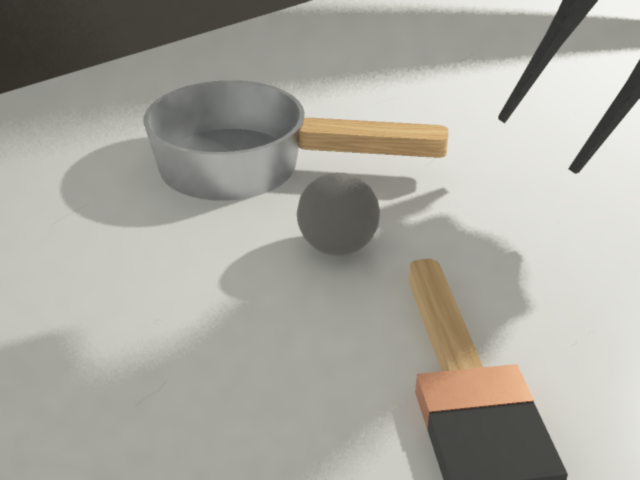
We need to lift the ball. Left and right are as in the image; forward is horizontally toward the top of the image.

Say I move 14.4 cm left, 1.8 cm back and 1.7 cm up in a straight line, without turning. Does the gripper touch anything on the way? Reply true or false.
false
